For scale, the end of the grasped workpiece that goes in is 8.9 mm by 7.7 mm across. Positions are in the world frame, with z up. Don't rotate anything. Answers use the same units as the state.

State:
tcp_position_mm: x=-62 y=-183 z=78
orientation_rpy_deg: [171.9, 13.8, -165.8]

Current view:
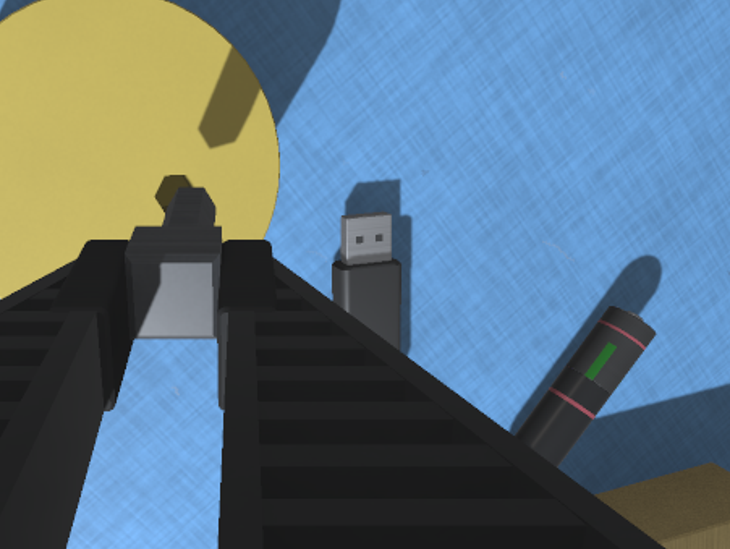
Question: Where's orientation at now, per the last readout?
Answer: [171.9, 13.8, -165.8]

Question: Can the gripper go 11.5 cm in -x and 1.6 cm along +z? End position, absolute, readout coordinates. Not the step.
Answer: x=-177 y=-183 z=94
